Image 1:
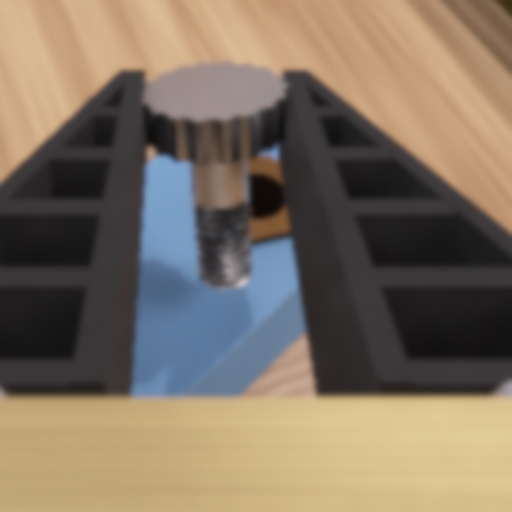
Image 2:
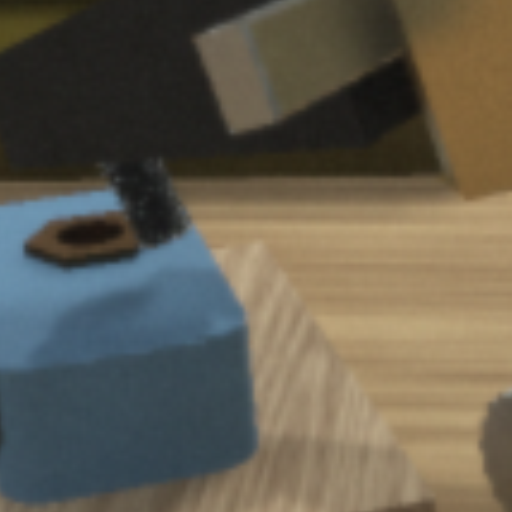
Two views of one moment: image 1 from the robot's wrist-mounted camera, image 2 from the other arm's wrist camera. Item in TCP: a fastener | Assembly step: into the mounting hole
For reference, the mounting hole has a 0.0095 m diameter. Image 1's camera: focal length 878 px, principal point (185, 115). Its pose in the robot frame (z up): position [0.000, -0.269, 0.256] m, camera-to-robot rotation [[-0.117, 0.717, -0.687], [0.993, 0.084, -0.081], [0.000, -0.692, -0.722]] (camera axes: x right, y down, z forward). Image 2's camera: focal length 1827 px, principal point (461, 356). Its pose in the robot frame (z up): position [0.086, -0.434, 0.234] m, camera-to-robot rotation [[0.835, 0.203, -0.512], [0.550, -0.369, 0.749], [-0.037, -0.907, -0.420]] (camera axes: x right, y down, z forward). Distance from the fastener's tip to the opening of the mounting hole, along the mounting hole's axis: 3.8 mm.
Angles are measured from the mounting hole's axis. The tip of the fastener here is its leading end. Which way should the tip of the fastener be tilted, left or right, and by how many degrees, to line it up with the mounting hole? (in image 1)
Left, 6.3 degrees
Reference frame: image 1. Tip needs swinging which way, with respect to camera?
Away from the camera.
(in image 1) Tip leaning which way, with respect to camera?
Toward the camera.
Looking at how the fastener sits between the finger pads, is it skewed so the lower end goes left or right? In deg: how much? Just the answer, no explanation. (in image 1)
4.1° right
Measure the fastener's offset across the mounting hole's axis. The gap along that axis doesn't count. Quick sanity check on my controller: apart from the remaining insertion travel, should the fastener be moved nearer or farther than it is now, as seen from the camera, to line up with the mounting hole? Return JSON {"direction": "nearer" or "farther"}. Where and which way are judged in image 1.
{"direction": "farther"}
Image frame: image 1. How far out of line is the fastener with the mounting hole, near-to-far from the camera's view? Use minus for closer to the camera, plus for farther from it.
-17.9 mm
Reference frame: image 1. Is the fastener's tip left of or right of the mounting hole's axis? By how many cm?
0.39 cm left
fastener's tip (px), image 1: (225, 274)
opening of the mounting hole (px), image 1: (257, 195)
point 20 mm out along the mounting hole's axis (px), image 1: (265, 108)
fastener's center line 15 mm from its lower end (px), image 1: (219, 183)
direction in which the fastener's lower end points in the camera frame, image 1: [0.07, 0.90, 0.42]
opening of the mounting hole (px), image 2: (90, 233)
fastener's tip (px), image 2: (167, 238)
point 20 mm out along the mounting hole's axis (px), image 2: (72, 92)
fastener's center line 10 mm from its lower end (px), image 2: (133, 168)
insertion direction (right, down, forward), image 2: [0.04, 0.91, 0.42]
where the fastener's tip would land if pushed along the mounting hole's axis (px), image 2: (170, 265)
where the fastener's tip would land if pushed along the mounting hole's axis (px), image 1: (224, 289)
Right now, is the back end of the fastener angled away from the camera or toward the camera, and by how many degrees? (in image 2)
Away from the camera, 10.2 degrees
